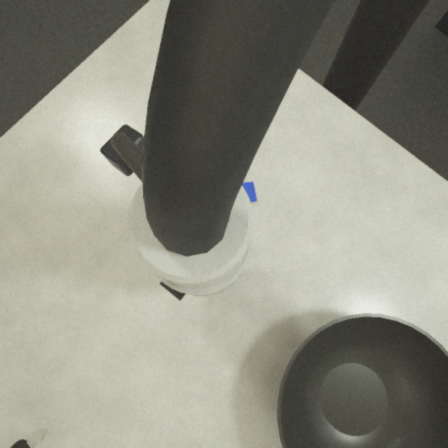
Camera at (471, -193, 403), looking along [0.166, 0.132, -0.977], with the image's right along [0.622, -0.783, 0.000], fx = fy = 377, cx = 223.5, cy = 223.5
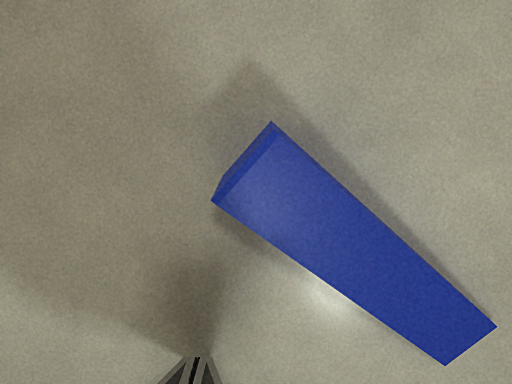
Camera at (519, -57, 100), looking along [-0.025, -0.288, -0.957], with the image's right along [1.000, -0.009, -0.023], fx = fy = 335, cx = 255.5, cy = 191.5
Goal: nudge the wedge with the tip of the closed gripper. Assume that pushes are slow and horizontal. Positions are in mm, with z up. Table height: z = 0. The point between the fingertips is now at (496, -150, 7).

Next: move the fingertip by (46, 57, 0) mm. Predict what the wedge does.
It slides, and turns clockwise by about 15° (seen from above).
